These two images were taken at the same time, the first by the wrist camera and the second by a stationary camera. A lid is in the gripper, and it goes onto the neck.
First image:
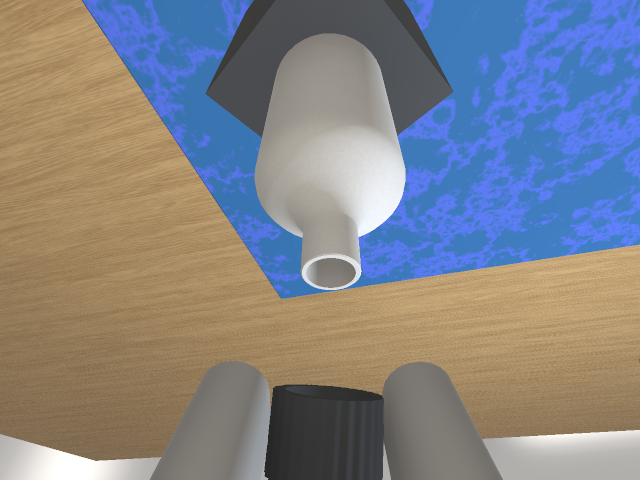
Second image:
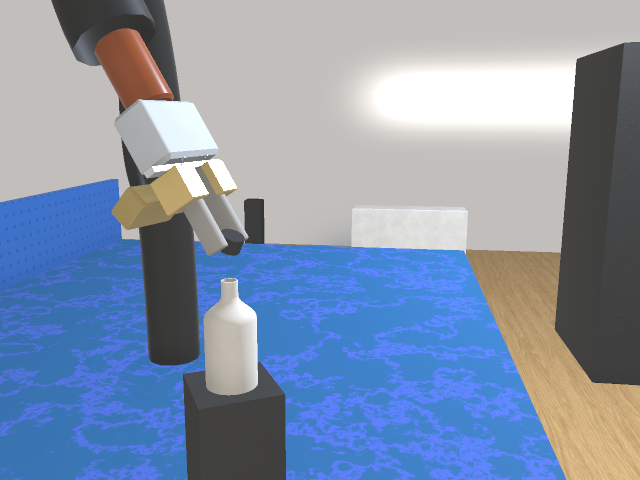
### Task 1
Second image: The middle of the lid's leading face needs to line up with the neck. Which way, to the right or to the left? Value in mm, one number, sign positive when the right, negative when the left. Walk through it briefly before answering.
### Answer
Leading end at (228, 248), neck at (229, 280)
Gap along the axis ≈ 28.7 mm
Pushed straight on, it lands at (228, 280)
Its miss has a component of 0.5 px to the left
Scale that way ≈ 1.14 px/mm
Offset = 0.5 / 1.14 = 0.4 mm
Answer: +0.4
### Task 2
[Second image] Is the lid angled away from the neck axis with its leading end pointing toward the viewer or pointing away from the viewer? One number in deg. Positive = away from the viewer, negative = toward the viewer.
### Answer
+18
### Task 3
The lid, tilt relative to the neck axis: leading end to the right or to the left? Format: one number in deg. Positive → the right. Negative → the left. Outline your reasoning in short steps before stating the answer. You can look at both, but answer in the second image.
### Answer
Leading end at (228, 248)
10 mm back along its center line: (231, 239)
If it were straight, that would be at (227, 237)
The difference has a component of 3.8 px to the right
At about 1.16 px/mm, that's 3.8 / 1.16 = 3.3 mm
Its back end leans asin(3.3 / 10) = 19° that way, so its leading end points to the left
Answer: -19
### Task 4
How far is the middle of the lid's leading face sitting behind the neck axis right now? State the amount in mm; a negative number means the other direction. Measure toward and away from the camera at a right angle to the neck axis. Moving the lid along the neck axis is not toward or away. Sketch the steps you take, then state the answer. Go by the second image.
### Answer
The second image: leading end at (228, 248), neck at (229, 280)
The first image: leading end at (328, 391), neck at (330, 273)
Let g be the gap along the axis, d the offset away from the second image's camera, and s the offset to the right in the second image
s ≈ -0.4 mm
In the second image it looks 27.5 mm out along the axis: 0.97 g + 0.26 d = 27.5
In the first image it looks -0.7 mm across the axis (right is positive): 0.86 d + 0.51 s = -0.7
Solving: g = 28.5 mm, d = -0.6 mm
Answer: -0.6
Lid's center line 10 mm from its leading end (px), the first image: (324, 449)
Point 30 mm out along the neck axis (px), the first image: (332, 398)
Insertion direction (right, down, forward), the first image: [0.01, -0.74, 0.67]
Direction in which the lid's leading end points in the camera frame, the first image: [0.08, -0.95, 0.29]
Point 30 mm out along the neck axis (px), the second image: (228, 247)
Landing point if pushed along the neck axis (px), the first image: (327, 273)
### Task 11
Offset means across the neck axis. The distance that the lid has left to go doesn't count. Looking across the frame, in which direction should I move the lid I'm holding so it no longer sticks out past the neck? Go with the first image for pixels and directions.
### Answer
To the right.
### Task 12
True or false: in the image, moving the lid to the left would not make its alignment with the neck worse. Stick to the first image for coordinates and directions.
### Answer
False
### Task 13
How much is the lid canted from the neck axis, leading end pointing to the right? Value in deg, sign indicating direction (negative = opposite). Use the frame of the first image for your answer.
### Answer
+5
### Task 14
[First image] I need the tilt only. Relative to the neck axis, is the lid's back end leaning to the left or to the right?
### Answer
Left
